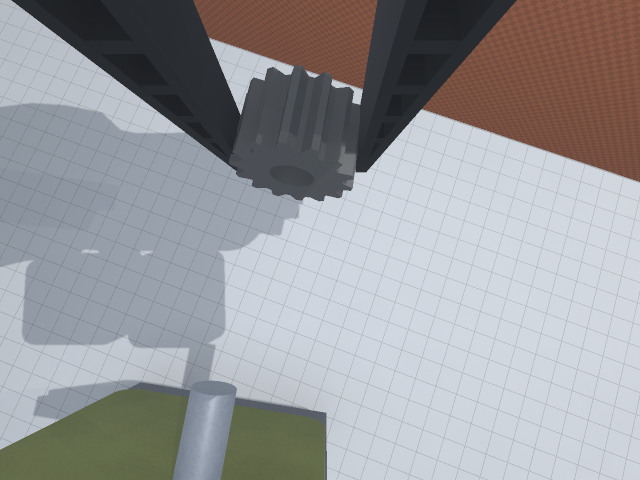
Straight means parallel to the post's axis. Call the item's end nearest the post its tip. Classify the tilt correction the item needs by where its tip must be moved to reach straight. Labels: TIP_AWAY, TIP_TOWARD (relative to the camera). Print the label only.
TIP_AWAY
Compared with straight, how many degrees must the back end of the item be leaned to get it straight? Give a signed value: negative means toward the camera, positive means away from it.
-7.5°
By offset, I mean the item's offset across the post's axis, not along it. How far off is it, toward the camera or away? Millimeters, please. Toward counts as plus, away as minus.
+5.3 mm
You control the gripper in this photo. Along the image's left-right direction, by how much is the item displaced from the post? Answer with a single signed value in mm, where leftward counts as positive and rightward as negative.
-10.4 mm
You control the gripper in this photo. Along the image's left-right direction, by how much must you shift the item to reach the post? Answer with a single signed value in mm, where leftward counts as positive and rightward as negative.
+10.4 mm
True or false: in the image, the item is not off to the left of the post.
True
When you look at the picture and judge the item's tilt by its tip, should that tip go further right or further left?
The tip should go further right.
